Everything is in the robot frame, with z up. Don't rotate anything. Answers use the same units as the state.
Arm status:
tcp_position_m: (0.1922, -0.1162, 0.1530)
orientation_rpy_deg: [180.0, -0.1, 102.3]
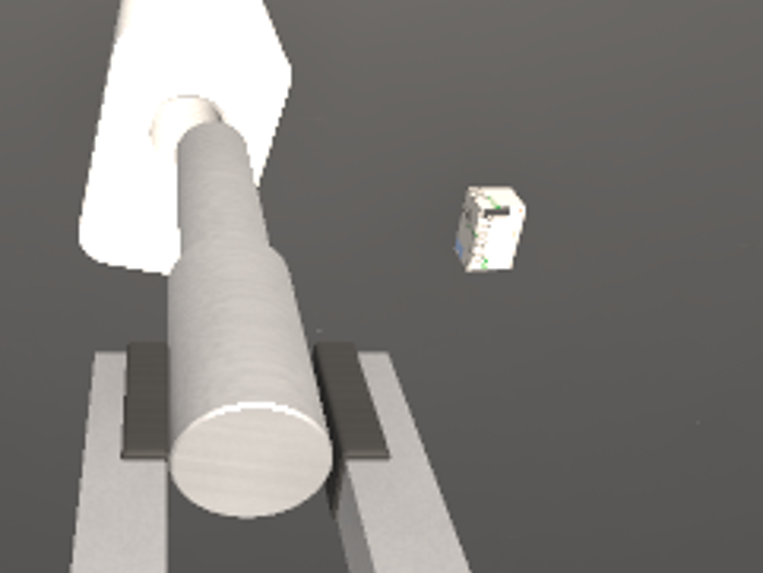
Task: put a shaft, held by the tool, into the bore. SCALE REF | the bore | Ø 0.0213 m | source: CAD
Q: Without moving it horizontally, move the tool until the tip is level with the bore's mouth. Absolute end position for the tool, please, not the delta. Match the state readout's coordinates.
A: (0.1922, -0.1162, 0.1528)

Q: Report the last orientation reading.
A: [180.0, -0.1, 102.3]

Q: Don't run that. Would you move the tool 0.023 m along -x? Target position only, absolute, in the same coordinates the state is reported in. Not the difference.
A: (0.1692, -0.1162, 0.1530)
